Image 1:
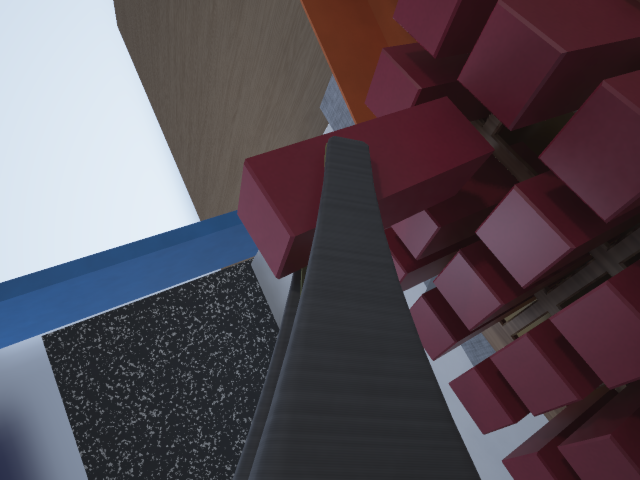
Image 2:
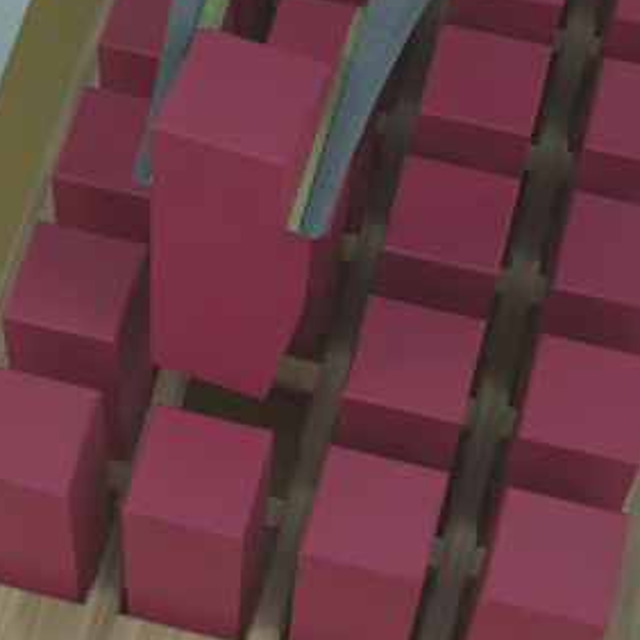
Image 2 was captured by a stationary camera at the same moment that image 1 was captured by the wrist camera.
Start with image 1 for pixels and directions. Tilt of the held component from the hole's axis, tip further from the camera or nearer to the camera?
Further
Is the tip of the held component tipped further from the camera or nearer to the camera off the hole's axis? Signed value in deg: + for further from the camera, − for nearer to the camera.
2
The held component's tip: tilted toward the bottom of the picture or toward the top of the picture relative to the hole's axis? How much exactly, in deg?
3 degrees up
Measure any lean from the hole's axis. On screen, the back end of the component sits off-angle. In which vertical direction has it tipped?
Down
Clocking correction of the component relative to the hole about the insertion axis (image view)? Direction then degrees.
CCW 6 deg
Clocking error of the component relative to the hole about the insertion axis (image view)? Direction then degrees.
CW 6 deg
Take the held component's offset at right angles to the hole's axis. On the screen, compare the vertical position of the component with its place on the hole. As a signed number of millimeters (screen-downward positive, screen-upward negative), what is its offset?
-3 mm
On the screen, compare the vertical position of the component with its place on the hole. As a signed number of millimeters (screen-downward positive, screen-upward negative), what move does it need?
+3 mm
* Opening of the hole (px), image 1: x=535, y=131
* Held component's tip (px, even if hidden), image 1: x=452, y=147
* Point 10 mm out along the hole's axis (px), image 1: x=511, y=139
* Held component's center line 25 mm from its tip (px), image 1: x=373, y=178
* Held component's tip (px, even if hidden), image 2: x=227, y=336
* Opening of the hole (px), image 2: x=238, y=428
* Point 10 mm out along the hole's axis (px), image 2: x=239, y=397
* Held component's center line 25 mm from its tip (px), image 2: x=233, y=229
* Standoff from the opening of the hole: 31 mm
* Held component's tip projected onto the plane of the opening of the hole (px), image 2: x=224, y=437
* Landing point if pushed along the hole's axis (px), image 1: x=533, y=122
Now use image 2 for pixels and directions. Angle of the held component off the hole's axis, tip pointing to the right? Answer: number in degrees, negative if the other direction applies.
-1
